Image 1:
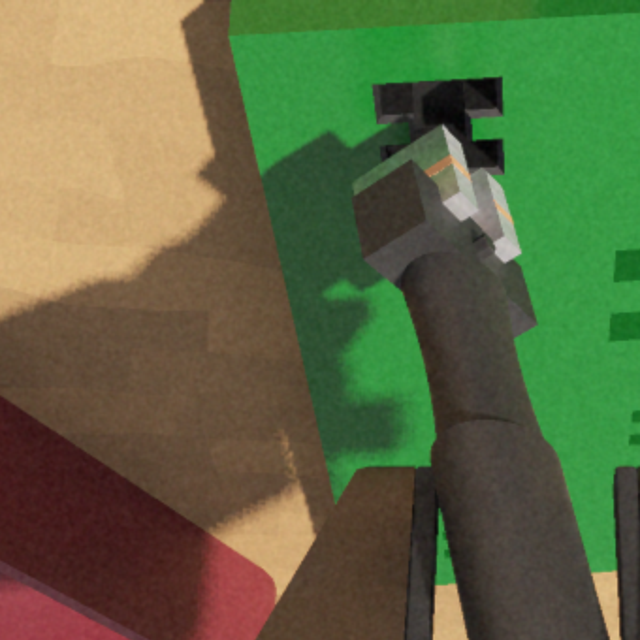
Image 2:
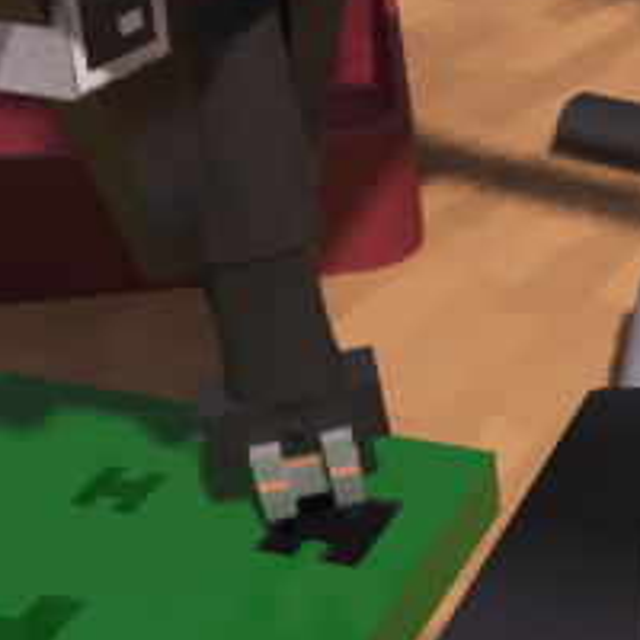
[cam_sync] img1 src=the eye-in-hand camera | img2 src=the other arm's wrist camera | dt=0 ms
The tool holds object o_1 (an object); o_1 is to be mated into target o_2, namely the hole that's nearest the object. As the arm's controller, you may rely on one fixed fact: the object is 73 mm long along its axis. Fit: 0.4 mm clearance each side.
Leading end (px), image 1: (427, 182)
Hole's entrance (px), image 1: (440, 131)
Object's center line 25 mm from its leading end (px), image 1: (465, 335)
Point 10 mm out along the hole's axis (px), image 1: (445, 187)
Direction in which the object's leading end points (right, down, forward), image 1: [-0.21, -0.80, 0.56]
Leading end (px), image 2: (313, 481)
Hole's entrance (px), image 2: (330, 525)
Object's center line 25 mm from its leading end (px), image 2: (277, 343)
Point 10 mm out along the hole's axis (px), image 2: (321, 468)
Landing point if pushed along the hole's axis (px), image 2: (318, 513)
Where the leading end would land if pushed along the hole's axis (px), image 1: (425, 150)

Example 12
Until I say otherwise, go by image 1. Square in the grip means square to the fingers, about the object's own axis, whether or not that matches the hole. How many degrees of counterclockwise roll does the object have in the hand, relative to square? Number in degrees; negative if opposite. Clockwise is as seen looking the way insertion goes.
31

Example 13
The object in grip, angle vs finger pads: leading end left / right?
Left

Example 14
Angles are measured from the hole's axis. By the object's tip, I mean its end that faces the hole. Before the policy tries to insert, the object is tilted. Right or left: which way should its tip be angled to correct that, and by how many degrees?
Right, 7 degrees

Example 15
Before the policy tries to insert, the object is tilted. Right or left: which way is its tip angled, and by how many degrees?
Left, 7 degrees

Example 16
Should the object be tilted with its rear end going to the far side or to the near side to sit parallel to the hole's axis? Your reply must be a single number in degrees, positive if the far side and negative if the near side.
0

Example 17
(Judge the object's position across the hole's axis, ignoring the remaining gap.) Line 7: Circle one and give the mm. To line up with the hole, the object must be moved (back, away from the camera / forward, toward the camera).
Forward, toward the camera, 2.9 mm

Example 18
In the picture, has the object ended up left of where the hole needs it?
Yes

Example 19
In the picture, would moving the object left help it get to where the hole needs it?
No

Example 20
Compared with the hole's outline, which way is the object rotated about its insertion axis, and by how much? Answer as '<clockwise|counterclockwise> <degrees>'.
counterclockwise 32

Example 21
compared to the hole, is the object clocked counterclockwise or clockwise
counterclockwise

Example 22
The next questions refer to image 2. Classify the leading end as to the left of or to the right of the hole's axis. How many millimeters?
1.4 mm left

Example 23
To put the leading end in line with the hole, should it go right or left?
Right
